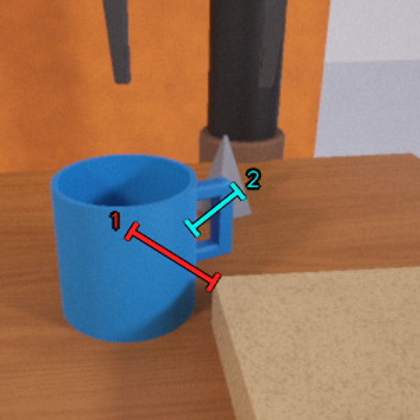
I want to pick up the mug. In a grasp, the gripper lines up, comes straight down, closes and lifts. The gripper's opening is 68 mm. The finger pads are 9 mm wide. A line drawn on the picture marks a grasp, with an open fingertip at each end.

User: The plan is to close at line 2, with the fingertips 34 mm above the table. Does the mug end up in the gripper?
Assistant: No
